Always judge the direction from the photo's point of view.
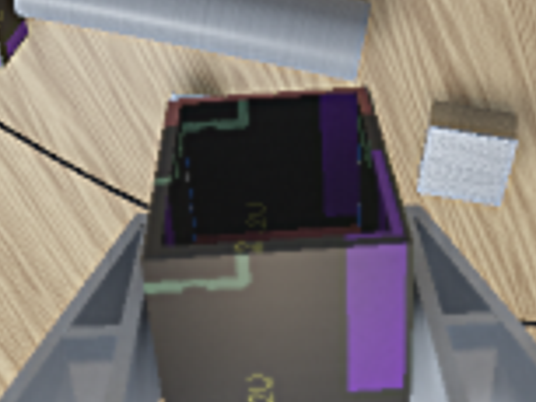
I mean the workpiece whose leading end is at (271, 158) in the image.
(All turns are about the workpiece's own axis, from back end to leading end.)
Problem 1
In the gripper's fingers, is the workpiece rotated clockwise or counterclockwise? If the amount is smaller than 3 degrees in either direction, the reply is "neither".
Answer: neither
